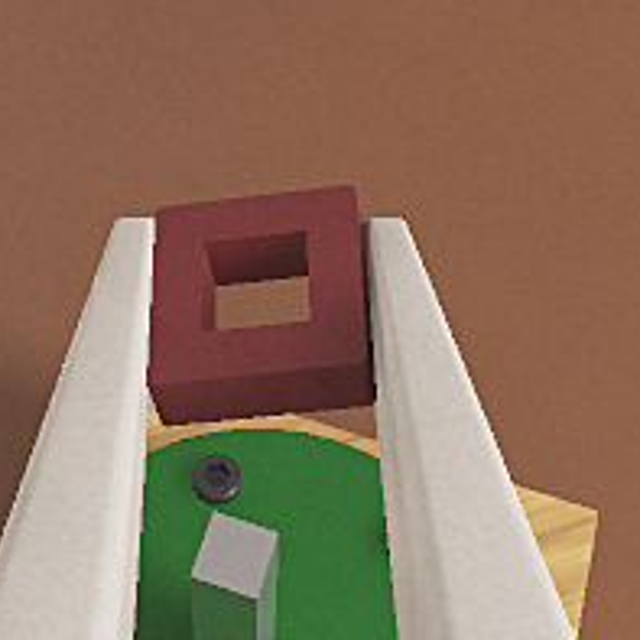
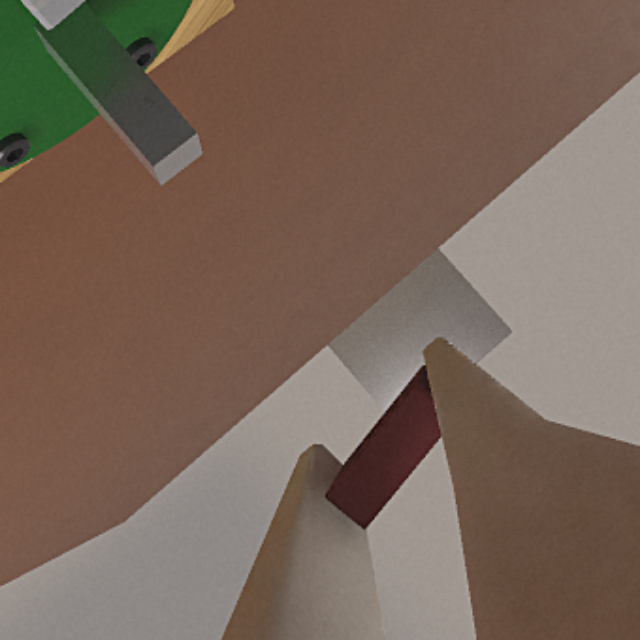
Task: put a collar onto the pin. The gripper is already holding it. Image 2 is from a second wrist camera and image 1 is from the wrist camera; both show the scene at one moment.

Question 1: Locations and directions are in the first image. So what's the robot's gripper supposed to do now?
Swing the collar's tail end 11° right and 4° to the near side, pivoting on its leading end. Twist it 19° clockwise, as seen from its tail end. Shift the collar 3.1 mm left. Then guide it straight on.
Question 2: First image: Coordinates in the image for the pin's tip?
(234, 554)
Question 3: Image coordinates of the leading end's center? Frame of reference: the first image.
(267, 324)
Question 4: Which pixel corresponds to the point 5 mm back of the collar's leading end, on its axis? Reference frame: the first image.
(257, 291)
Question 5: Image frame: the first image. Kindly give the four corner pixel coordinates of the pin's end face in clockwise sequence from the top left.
(213, 510), (278, 532), (256, 599), (190, 576)
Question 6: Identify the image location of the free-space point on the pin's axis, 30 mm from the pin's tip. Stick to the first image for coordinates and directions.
(234, 419)
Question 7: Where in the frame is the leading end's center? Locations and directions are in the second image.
(376, 426)
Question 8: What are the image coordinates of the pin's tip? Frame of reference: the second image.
(178, 160)
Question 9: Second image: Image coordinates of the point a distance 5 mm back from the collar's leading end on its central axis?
(405, 449)
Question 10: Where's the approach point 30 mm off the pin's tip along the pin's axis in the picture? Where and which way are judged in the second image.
(312, 316)
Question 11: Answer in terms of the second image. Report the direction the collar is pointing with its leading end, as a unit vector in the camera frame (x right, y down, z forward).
[-0.78, -0.62, 0.11]
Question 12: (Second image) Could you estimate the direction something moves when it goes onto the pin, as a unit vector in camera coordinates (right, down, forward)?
[-0.64, -0.75, 0.14]
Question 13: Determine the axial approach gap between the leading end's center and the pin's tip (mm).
47.2 mm
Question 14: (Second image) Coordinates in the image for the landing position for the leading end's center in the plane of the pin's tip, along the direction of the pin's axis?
(164, 174)
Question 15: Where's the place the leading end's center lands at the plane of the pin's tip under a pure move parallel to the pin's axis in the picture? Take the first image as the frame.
(262, 553)
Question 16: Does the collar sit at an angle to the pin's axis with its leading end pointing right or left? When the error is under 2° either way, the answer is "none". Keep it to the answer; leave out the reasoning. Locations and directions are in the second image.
Left
